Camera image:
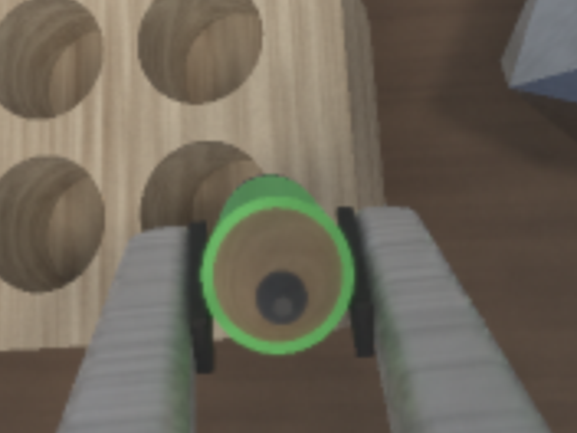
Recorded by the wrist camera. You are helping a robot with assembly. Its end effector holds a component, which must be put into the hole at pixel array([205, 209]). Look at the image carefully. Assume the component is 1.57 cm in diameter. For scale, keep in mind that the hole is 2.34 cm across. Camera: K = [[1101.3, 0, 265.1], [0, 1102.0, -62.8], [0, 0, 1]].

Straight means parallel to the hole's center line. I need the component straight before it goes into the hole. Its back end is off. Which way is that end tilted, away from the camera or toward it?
Toward the camera.
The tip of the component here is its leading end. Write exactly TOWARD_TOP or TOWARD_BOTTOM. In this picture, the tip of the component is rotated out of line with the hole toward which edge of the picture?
TOWARD_TOP
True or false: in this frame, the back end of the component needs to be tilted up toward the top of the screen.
True
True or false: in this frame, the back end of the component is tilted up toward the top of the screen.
False
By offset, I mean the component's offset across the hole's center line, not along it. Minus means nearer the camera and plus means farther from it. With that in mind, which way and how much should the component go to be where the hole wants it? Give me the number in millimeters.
+12.7 mm
